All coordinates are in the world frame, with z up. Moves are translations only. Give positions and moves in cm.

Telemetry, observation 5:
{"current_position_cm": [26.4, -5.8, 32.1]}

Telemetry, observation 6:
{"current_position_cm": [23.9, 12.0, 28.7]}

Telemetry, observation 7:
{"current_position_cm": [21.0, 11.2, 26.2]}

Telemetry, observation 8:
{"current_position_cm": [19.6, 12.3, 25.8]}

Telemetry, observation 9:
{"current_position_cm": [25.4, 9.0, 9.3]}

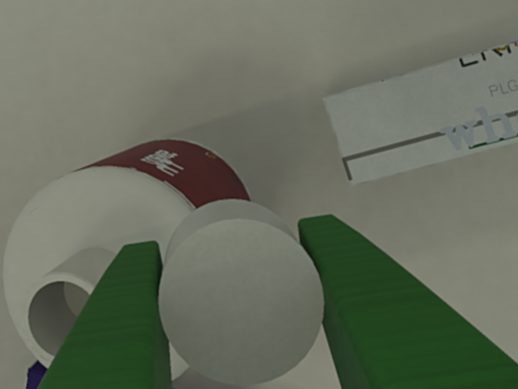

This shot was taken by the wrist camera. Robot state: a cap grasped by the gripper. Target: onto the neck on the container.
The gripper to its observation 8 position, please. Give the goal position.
[19.6, 12.3, 25.8]
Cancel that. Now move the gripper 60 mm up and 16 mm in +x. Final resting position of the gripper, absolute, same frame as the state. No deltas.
[27.0, 9.0, 15.3]
